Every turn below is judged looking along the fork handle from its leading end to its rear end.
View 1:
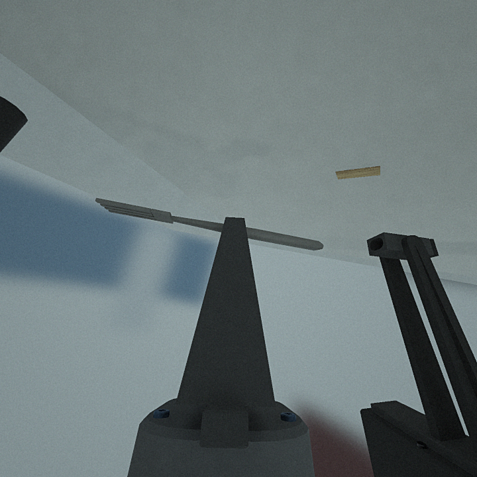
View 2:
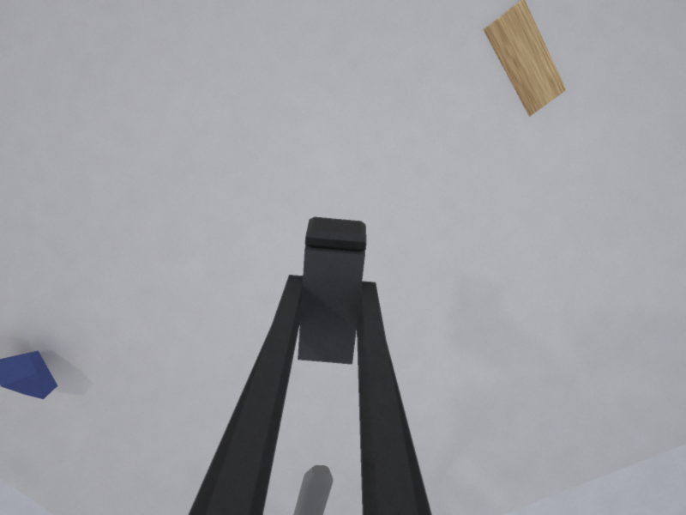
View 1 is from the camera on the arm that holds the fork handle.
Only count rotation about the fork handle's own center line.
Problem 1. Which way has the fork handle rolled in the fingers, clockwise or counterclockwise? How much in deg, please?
counterclockwise, 22 deg
